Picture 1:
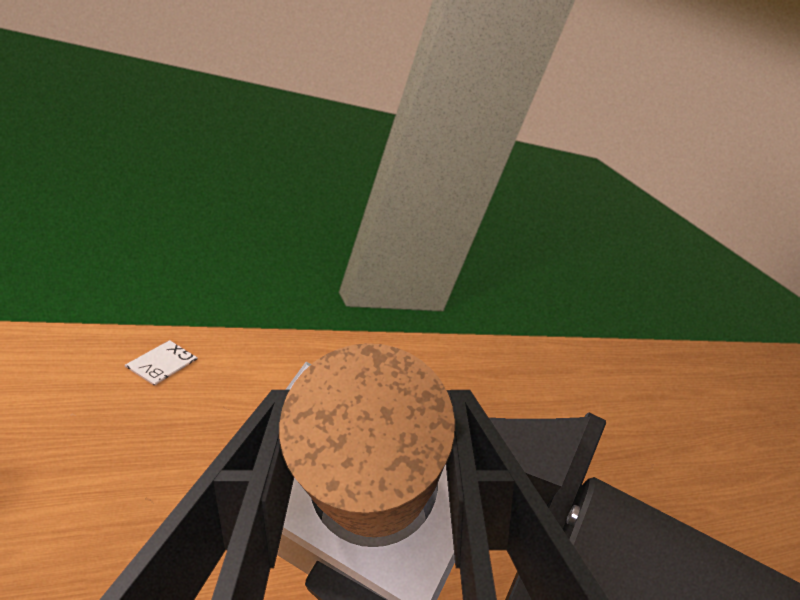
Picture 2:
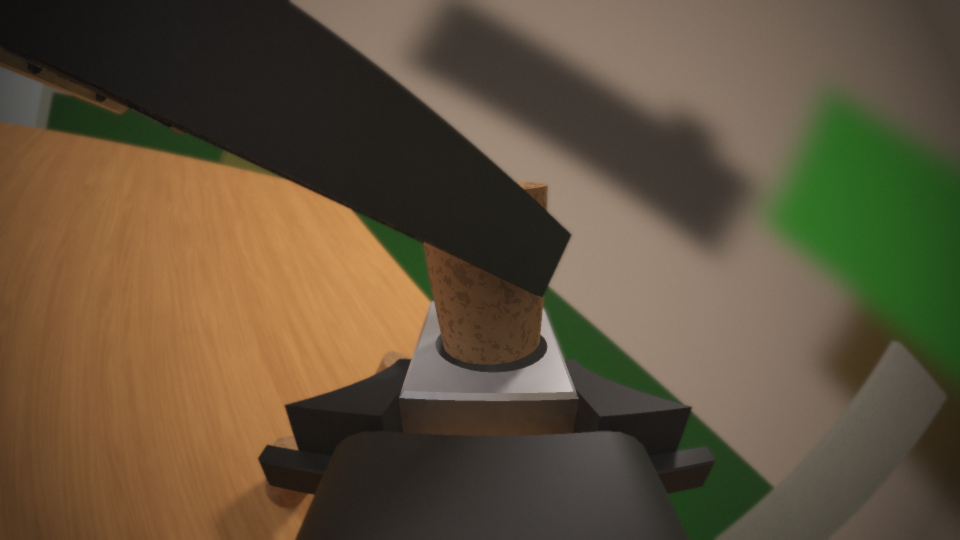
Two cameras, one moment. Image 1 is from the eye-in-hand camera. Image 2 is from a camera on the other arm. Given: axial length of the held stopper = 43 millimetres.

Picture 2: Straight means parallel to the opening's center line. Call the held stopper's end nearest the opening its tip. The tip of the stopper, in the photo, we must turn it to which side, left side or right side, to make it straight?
left
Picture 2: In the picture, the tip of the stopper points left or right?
right
